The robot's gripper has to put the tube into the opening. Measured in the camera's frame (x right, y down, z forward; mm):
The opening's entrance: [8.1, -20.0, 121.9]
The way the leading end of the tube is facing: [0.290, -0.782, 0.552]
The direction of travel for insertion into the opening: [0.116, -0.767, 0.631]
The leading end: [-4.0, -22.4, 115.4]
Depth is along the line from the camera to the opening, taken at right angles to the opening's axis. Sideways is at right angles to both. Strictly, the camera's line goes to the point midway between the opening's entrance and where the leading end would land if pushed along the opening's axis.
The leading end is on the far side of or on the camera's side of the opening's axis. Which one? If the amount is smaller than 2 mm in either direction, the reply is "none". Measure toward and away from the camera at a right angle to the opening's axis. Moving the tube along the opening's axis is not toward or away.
camera's side
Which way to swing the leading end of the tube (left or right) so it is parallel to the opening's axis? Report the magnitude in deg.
left, 10°
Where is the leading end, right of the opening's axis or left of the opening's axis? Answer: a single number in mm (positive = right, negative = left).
-12.4
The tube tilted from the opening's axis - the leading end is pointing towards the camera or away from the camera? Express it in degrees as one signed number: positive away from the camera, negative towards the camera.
-5
